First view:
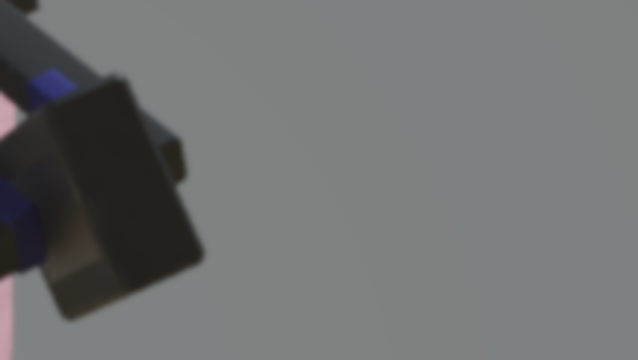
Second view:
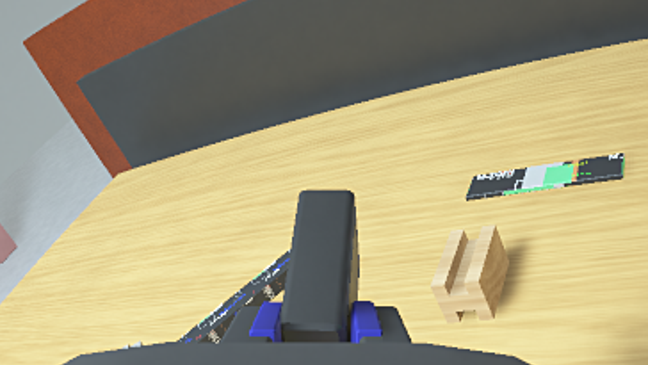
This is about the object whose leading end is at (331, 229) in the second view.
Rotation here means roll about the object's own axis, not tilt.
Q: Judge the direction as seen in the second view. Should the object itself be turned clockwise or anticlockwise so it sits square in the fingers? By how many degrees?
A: clockwise, 5°
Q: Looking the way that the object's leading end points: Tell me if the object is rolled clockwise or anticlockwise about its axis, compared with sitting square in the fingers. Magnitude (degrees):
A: anticlockwise, 5°
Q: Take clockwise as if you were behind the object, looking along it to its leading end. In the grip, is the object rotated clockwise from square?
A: no
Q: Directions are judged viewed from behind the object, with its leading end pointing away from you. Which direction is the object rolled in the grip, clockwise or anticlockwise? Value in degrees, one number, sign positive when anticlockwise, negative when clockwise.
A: 5
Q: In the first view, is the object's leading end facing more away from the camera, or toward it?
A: toward
